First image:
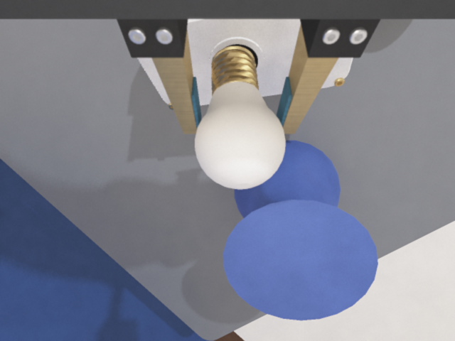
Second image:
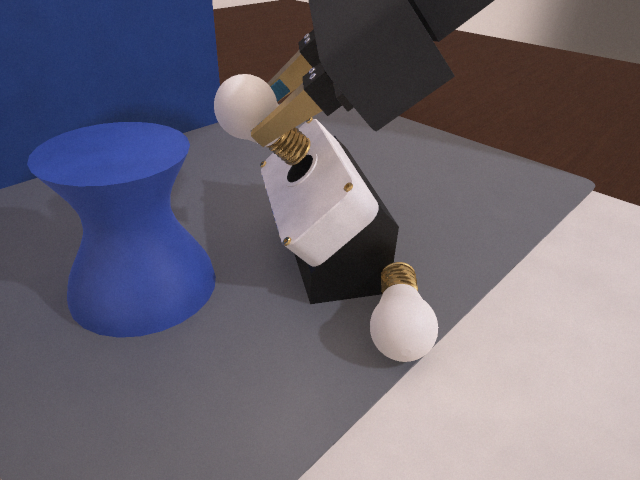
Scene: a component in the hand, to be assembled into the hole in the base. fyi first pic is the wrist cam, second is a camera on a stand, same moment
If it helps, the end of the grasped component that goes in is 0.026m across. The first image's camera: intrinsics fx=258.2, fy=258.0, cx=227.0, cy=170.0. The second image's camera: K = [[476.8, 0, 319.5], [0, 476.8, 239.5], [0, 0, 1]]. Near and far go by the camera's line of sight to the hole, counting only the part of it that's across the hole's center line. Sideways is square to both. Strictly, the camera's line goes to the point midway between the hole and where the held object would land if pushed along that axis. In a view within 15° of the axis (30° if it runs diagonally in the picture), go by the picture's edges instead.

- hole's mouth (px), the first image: (236, 63)
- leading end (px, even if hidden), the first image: (233, 63)
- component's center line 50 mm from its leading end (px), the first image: (239, 137)
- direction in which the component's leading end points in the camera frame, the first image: [-0.05, -0.91, 0.42]
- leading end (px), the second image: (299, 152)
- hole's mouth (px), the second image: (299, 168)
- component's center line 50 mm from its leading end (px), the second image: (250, 110)
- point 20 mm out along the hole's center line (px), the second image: (282, 152)
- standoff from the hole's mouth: 10 mm
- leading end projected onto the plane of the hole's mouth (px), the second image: (307, 160)
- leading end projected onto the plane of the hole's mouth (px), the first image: (232, 51)

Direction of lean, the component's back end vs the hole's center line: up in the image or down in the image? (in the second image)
down

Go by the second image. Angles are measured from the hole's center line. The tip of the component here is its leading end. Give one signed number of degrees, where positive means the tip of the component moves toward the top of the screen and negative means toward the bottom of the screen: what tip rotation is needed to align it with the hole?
-3

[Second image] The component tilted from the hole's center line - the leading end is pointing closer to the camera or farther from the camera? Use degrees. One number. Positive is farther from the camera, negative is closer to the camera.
2

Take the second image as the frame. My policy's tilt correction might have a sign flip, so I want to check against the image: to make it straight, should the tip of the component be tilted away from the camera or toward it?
The tip should be tilted toward the camera.
